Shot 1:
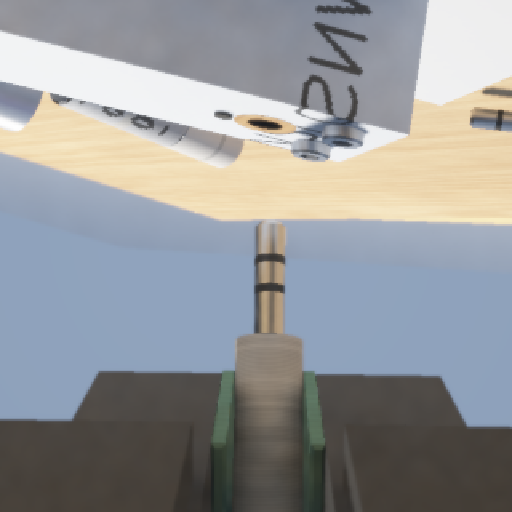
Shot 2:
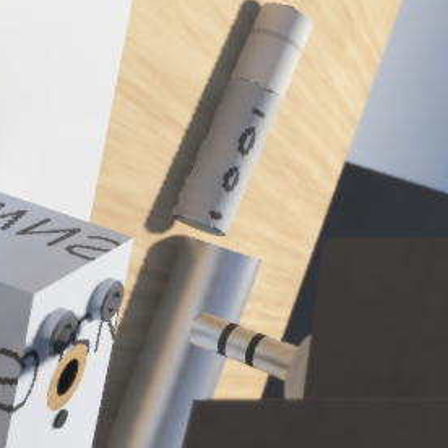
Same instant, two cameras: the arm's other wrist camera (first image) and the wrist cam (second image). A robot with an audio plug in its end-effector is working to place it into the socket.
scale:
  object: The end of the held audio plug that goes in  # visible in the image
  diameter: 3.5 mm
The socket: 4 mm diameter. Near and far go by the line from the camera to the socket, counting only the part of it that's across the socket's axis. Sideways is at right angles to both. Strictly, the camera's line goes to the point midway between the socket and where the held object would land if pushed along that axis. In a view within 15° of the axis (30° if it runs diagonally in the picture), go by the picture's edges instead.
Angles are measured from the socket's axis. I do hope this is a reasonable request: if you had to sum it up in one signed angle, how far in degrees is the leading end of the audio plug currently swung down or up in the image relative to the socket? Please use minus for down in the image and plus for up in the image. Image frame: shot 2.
+2°

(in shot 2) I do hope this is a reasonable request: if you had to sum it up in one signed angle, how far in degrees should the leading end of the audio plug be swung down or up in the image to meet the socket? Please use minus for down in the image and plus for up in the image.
-2°

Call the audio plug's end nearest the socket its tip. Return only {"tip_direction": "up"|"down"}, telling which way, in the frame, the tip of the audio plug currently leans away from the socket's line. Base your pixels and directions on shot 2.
{"tip_direction": "up"}

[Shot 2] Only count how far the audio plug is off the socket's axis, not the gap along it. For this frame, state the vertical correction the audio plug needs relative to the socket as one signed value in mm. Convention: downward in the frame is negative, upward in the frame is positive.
-9.1 mm

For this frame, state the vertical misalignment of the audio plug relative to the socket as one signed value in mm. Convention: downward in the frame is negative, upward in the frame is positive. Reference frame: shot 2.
+9.1 mm

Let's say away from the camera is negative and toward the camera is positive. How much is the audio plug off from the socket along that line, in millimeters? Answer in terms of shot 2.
-4.8 mm

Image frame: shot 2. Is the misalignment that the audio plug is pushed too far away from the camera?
Yes

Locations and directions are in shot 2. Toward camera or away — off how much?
4.8 mm away from the camera.

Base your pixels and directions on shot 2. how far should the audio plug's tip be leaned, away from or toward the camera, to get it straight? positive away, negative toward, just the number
-12°

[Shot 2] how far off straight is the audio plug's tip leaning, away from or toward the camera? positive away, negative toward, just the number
+12°

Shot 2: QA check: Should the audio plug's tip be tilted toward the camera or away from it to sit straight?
The tip should be tilted 12° toward the camera.
